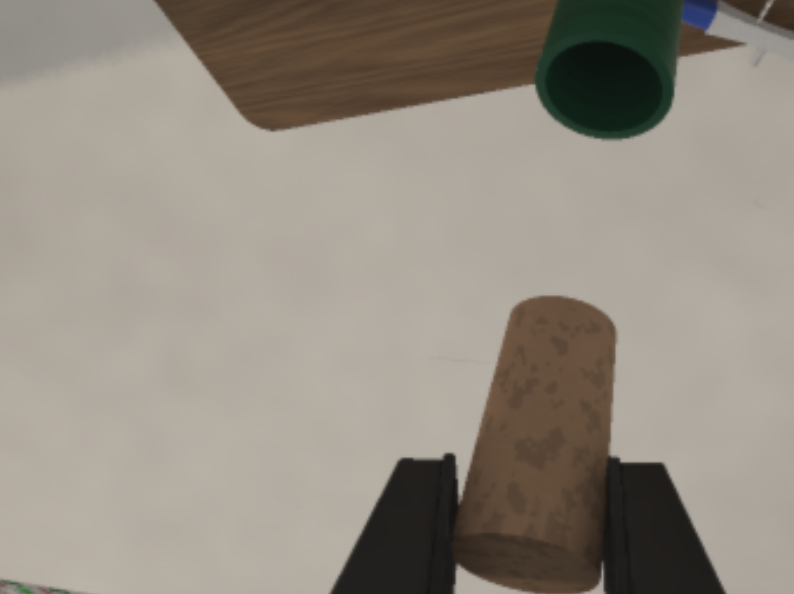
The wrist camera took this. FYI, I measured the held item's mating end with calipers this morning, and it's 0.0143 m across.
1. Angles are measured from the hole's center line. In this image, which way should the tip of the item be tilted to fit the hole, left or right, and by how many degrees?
Right, 2 degrees

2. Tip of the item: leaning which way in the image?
Left
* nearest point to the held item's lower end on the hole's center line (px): (573, 231)
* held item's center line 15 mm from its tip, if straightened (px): (538, 446)
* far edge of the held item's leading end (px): (556, 355)

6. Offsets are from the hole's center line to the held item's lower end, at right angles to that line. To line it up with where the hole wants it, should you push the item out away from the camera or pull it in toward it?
Pull in

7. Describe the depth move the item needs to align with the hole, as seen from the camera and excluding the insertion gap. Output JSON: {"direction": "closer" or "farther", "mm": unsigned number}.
{"direction": "closer", "mm": 18.2}
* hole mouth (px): (603, 88)
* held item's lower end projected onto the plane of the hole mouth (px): (591, 184)
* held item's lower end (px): (562, 327)

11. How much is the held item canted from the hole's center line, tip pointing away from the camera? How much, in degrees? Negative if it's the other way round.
-1
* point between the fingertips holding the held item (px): (531, 487)
